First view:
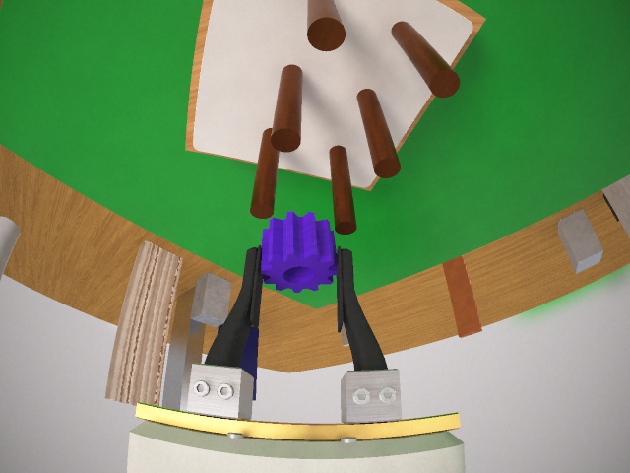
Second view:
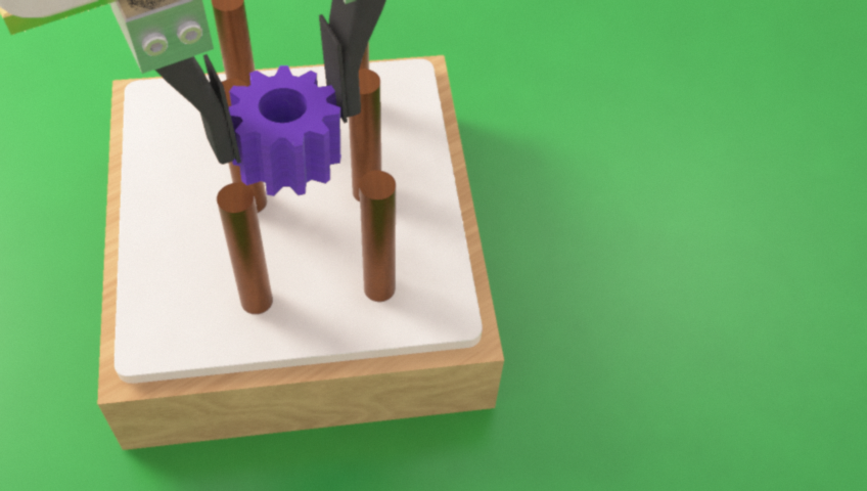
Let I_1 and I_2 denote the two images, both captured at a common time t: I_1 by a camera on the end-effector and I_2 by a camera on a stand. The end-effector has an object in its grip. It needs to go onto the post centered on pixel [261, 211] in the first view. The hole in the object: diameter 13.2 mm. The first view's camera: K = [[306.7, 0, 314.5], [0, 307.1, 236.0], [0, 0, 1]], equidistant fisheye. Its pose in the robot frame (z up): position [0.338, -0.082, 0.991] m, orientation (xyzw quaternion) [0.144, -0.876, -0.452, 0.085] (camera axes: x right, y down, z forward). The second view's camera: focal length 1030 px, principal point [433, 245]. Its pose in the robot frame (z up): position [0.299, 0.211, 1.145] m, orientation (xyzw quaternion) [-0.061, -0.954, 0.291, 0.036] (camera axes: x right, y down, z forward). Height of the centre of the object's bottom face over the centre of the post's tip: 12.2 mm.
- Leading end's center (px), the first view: [298, 234]
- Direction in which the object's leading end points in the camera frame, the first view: [-0.06, -0.80, 0.60]
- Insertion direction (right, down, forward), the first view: [-0.02, -0.82, 0.58]
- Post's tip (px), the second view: [235, 197]
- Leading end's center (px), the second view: [287, 155]
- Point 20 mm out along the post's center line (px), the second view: [226, 153]
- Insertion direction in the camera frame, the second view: [-0.03, 0.56, 0.83]
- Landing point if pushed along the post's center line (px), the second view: [290, 181]
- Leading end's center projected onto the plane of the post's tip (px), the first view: [298, 212]
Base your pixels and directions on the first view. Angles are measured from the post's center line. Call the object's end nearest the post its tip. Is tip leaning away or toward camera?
away
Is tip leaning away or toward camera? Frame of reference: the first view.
away
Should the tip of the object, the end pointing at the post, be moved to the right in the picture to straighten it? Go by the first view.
Yes
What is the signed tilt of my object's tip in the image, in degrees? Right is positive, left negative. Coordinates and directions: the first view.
-2°
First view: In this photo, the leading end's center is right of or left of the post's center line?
Right
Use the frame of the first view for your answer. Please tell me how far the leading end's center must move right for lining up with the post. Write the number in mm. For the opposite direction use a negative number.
-16.8
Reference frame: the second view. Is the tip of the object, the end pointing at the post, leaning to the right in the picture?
No
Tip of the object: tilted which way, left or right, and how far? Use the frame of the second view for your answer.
2° to the left
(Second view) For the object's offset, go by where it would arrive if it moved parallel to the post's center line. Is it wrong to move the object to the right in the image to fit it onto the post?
Yes
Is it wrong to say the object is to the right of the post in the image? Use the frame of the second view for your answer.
No
